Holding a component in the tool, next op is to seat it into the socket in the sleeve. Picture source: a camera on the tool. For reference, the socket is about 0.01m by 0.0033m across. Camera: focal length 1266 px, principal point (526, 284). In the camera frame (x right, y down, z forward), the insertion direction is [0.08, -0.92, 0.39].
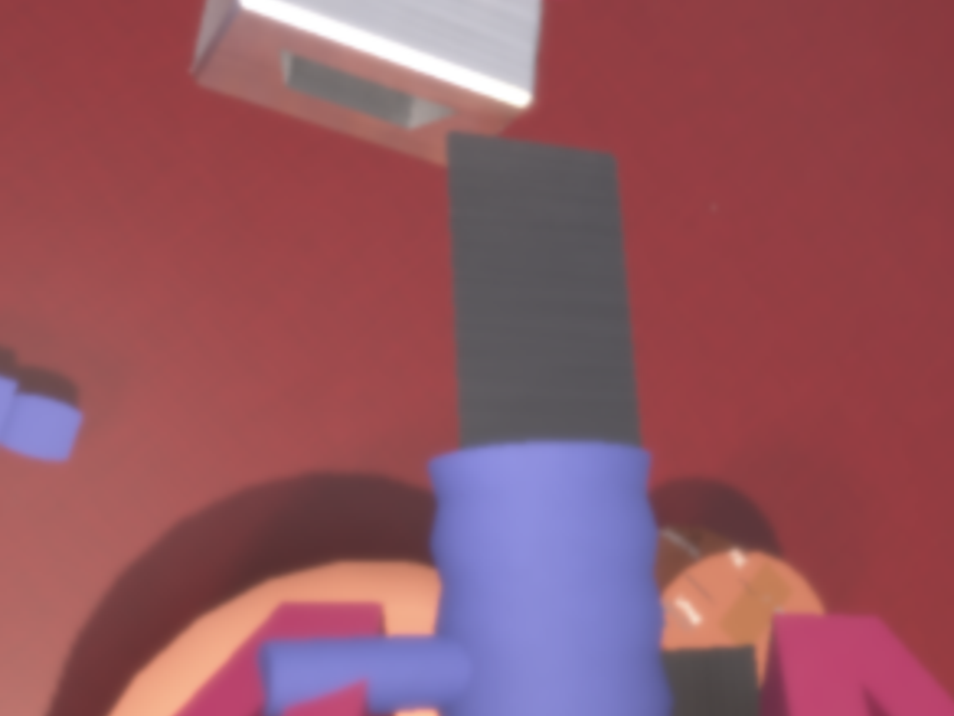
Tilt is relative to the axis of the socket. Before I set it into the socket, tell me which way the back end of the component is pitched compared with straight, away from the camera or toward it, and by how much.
Away from the camera by 4°
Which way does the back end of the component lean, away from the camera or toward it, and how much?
Away from the camera, 4 degrees.
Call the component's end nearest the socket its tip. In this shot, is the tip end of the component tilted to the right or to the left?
It's tilted to the left.
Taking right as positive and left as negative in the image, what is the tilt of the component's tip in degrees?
-9°
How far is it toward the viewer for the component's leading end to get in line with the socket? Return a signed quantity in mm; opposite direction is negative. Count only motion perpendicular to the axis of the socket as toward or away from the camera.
0
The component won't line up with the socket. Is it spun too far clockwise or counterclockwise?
It's spun 4° too far counterclockwise.
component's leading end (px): (520, 153)
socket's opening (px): (360, 95)
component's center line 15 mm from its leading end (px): (538, 435)
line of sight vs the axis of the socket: 59°
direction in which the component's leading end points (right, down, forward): [-0.06, -0.95, 0.31]
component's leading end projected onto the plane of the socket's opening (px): (523, 122)
